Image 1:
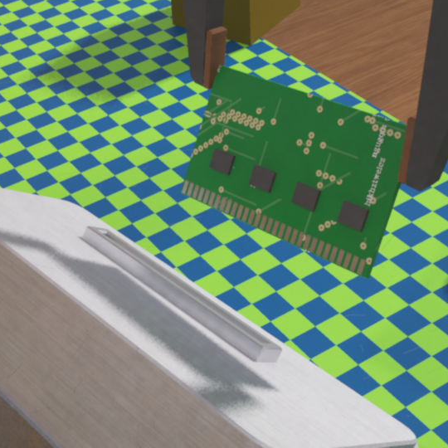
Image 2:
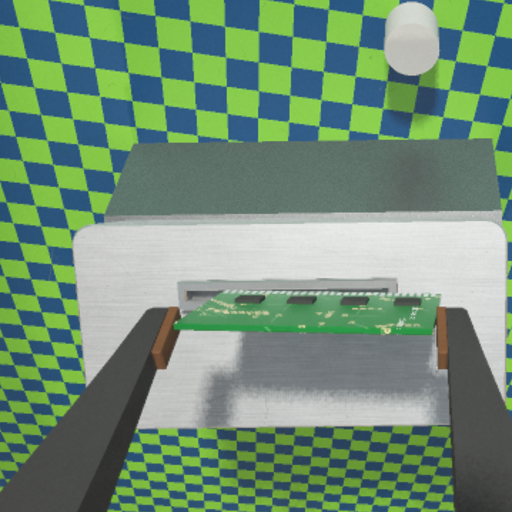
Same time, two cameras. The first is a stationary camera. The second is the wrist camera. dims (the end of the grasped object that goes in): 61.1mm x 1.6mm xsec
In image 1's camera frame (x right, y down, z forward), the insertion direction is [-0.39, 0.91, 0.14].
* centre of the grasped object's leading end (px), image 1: (266, 232)
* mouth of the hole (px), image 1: (178, 282)
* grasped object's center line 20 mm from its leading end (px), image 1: (290, 158)
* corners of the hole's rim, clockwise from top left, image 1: (99, 230), (107, 231), (268, 342), (261, 341)
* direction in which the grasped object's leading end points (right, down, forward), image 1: [-0.28, 0.95, 0.14]
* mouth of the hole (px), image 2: (287, 294)
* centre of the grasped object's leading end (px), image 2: (331, 294)
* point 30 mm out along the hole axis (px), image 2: (268, 310)
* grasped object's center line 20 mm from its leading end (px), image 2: (316, 311)
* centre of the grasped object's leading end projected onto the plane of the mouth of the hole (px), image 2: (340, 284)
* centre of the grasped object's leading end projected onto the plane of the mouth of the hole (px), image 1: (229, 313)

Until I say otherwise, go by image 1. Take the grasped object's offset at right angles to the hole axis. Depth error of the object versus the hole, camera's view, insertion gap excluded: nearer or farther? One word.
nearer

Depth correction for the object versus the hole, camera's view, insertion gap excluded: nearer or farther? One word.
farther

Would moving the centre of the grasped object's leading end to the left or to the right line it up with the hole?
left

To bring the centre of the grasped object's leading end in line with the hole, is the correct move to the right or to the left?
left

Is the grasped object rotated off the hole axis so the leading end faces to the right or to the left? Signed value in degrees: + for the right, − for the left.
7

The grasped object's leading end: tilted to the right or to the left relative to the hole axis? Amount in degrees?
7 degrees right

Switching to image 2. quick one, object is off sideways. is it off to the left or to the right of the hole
to the right

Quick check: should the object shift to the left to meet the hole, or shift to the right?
It should shift to the left.
